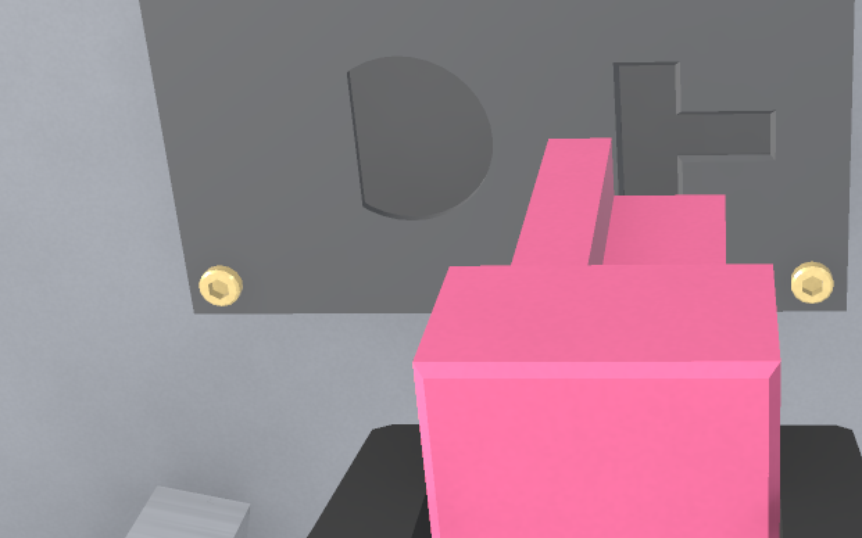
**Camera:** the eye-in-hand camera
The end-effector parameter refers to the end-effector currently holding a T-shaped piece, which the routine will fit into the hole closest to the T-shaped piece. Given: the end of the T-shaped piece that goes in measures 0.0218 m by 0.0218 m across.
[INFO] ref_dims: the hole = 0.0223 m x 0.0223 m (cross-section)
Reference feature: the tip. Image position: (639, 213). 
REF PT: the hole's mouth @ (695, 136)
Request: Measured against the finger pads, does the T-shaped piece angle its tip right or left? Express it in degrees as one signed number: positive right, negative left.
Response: 0
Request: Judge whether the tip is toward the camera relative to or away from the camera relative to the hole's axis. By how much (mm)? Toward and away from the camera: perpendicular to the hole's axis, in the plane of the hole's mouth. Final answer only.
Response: toward, 2.0 mm
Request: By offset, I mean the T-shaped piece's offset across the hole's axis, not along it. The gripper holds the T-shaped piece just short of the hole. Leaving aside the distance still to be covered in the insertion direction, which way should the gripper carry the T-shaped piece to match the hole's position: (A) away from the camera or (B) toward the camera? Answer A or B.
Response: A
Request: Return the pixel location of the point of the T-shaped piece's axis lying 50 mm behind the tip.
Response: (612, 437)
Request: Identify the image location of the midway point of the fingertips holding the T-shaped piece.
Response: (612, 442)
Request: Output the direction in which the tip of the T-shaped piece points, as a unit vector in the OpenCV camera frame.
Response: [0.05, -0.38, 0.92]
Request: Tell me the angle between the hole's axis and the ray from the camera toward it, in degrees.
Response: 22°
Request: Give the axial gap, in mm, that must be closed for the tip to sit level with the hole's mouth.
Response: 32.6 mm
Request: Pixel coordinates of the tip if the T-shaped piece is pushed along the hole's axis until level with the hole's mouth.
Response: (651, 121)
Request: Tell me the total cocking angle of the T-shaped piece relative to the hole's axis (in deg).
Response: 0°
